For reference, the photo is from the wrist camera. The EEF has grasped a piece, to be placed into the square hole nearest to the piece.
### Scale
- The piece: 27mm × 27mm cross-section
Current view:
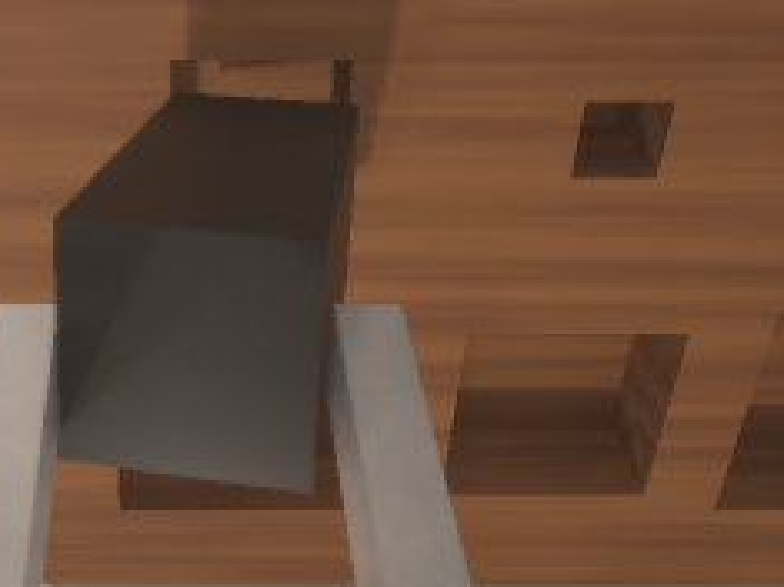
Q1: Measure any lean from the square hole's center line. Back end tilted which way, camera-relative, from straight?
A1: Toward the camera.
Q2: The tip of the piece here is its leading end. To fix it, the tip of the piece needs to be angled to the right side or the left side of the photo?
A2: It needs to be angled to the left side.
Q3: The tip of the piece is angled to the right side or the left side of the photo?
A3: It is angled to the right side.
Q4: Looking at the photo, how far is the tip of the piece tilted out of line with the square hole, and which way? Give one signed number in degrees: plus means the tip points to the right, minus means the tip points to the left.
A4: 10°
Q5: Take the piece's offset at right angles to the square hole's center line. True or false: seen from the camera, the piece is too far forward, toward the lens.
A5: False
